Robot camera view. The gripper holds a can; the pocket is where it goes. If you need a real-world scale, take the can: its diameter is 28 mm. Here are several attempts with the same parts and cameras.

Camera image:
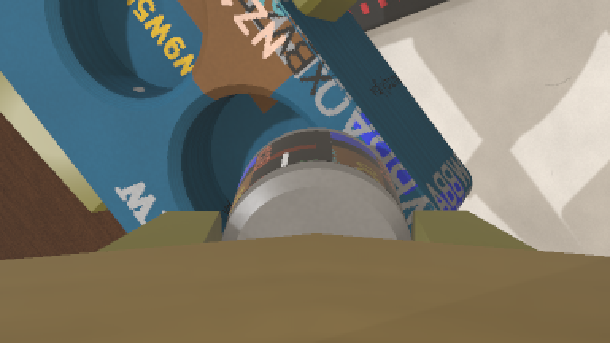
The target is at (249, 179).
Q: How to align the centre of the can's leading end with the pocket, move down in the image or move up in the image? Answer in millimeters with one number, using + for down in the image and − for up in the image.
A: -0.3
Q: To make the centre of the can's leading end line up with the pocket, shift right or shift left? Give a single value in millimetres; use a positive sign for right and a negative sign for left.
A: -16.8

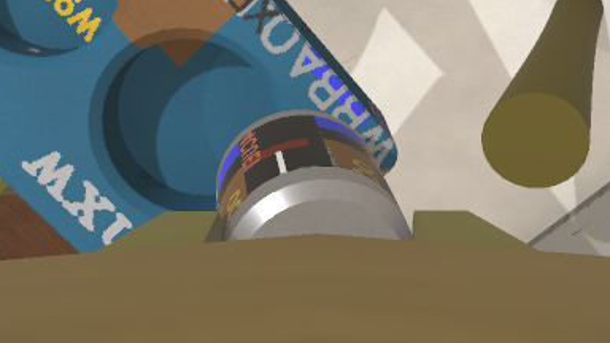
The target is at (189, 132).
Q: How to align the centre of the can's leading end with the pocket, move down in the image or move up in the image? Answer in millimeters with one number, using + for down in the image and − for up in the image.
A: -7.0
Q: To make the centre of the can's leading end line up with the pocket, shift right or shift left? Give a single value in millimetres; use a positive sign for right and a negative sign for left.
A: -19.5
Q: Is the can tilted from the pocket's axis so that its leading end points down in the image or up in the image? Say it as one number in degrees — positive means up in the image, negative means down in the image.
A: 10

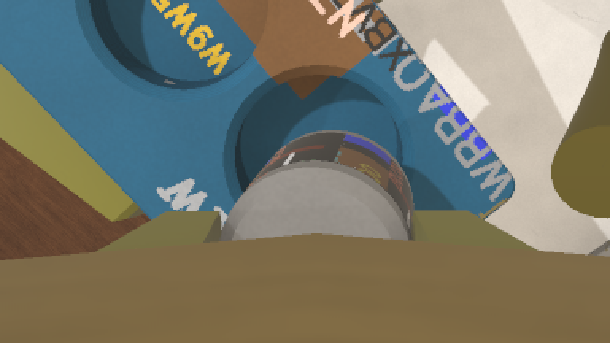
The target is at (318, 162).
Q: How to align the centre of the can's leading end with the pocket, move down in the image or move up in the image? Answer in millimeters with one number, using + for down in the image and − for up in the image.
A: -4.9
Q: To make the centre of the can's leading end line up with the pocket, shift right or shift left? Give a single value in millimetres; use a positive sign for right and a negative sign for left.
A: -2.8
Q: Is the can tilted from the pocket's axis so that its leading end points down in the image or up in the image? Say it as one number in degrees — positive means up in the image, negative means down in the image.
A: 0

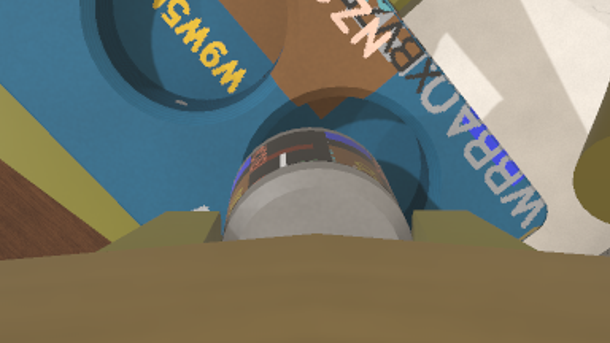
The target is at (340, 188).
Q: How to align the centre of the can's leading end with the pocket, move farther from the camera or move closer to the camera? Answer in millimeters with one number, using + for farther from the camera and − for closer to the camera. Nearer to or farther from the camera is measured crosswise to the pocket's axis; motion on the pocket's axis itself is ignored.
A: -1.5
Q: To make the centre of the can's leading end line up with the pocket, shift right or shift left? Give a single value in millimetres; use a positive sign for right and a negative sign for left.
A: 5.6
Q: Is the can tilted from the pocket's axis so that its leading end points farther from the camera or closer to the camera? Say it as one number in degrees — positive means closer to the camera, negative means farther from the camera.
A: 0

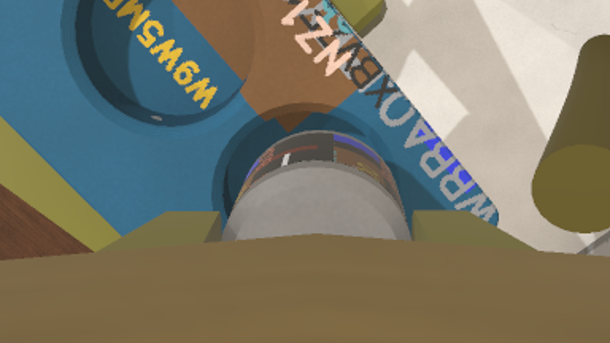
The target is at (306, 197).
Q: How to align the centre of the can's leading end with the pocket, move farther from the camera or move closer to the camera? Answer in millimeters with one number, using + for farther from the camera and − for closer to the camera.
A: 1.7
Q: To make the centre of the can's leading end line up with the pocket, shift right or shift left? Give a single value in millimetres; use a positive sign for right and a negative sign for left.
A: -2.4
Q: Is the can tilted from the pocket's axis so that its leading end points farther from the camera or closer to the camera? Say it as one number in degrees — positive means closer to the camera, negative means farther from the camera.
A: 0
